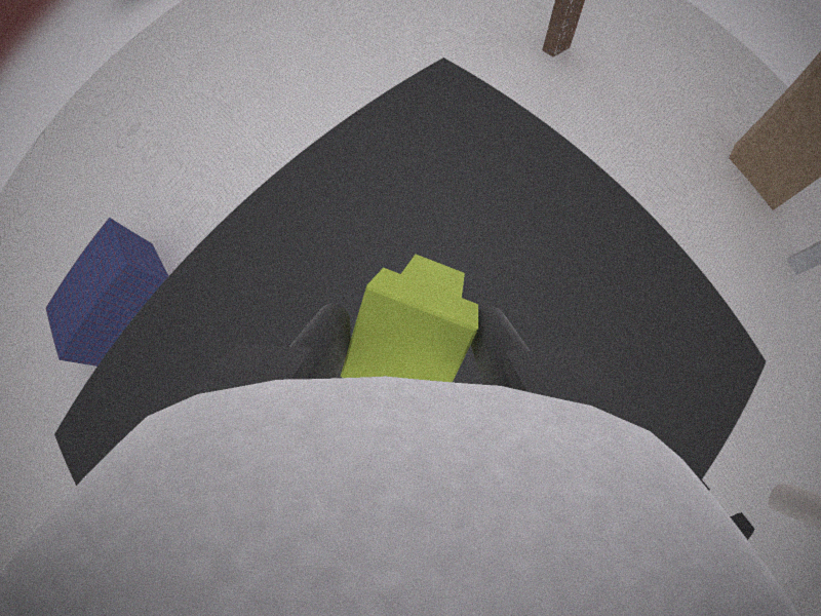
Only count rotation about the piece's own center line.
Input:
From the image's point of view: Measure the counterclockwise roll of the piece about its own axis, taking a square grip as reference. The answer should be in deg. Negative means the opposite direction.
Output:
-18
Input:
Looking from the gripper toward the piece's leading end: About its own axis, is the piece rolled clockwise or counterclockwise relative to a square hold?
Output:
Clockwise
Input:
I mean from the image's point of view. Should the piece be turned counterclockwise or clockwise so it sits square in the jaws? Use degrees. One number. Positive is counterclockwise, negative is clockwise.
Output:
18
